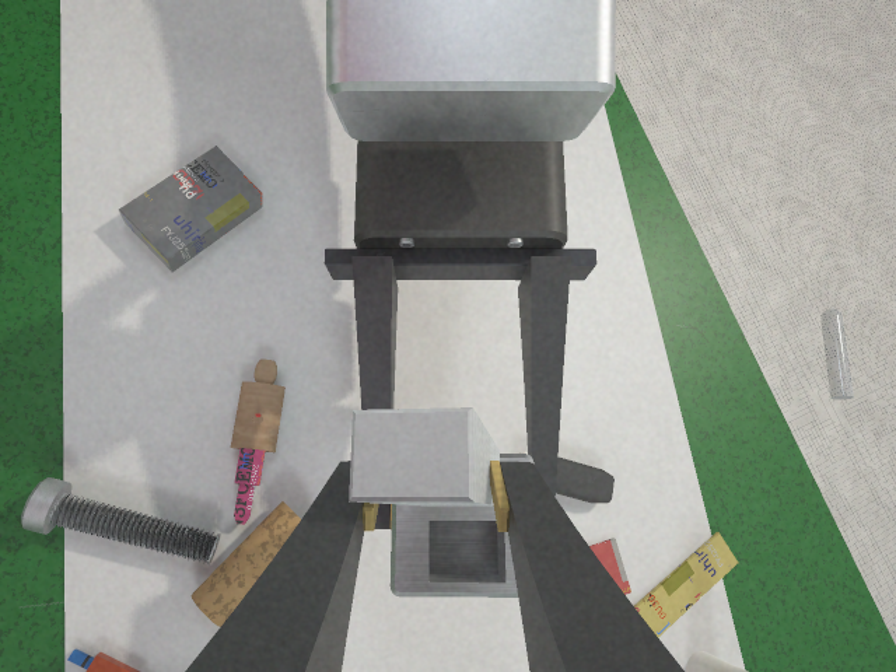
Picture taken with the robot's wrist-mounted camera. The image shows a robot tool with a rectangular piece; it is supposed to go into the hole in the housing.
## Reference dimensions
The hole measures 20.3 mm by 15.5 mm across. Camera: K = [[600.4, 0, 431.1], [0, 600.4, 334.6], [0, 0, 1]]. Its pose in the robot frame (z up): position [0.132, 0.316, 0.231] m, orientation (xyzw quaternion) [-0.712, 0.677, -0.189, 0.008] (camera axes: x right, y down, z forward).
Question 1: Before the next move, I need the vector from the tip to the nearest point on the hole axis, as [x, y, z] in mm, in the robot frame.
[-17.9, -1.6, 0.4]
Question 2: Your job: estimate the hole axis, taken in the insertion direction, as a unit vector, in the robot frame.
[0.00, -0.26, -0.96]
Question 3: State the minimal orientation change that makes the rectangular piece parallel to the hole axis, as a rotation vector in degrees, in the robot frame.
[9, 0, 0]
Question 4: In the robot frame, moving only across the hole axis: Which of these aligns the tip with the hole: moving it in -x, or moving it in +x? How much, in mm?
17.9 mm -x
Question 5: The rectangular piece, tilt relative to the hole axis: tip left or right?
right
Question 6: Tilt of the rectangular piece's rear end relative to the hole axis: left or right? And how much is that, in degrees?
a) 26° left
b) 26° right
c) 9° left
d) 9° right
c
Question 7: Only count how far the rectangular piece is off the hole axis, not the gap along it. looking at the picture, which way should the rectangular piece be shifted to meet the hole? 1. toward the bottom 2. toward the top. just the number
1
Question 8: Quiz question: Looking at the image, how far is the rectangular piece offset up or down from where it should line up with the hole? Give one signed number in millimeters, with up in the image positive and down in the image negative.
+17.9 mm
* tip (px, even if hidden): [464, 478]
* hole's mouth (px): [467, 551]
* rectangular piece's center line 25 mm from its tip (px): [449, 471]
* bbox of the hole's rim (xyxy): [428, 520, 506, 582]
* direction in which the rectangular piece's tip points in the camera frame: [0.17, 0.28, 0.95]
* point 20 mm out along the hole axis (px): [471, 556]
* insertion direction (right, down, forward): [0.01, 0.28, 0.96]
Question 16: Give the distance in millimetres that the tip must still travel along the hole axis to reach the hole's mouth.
Unclear when looking along the axis: about 17 to 35 mm. A side view would help.
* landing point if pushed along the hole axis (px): [460, 481]
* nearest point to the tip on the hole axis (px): [471, 556]
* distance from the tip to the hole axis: 18.0 mm
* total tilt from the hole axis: 9°
